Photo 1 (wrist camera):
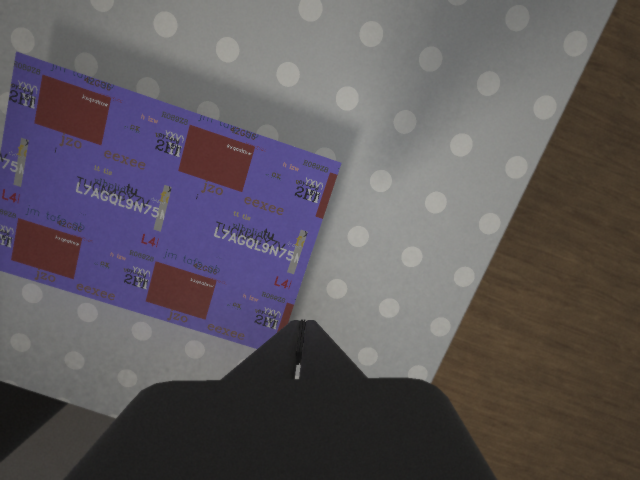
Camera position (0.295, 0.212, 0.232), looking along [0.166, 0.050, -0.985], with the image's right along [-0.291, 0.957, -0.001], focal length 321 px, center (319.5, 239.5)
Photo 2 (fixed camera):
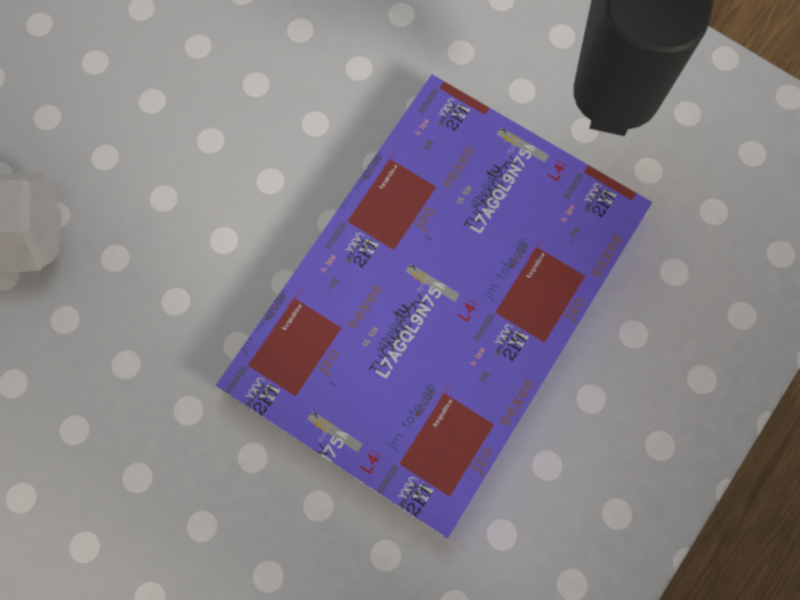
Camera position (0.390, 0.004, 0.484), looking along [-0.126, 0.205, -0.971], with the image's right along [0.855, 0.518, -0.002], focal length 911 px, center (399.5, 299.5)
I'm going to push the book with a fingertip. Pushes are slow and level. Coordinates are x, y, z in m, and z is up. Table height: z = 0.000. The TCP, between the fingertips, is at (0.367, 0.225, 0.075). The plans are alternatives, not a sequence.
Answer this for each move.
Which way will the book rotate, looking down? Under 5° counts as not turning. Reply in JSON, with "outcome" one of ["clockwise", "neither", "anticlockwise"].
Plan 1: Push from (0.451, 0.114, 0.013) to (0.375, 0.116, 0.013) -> {"outcome": "neither"}
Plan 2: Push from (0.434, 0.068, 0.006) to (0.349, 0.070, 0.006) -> {"outcome": "clockwise"}
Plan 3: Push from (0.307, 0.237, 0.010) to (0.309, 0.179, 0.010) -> {"outcome": "anticlockwise"}
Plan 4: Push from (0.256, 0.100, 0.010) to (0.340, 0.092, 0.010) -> {"outcome": "anticlockwise"}
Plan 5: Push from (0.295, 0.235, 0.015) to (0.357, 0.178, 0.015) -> {"outcome": "clockwise"}
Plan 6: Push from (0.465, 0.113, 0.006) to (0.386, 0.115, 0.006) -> {"outcome": "neither"}
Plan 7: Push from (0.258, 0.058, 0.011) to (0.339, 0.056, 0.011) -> {"outcome": "anticlockwise"}
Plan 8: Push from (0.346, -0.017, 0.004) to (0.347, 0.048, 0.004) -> {"outcome": "neither"}
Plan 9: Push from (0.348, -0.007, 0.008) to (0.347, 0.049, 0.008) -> {"outcome": "neither"}
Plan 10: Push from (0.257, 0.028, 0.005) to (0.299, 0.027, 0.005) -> {"outcome": "anticlockwise"}
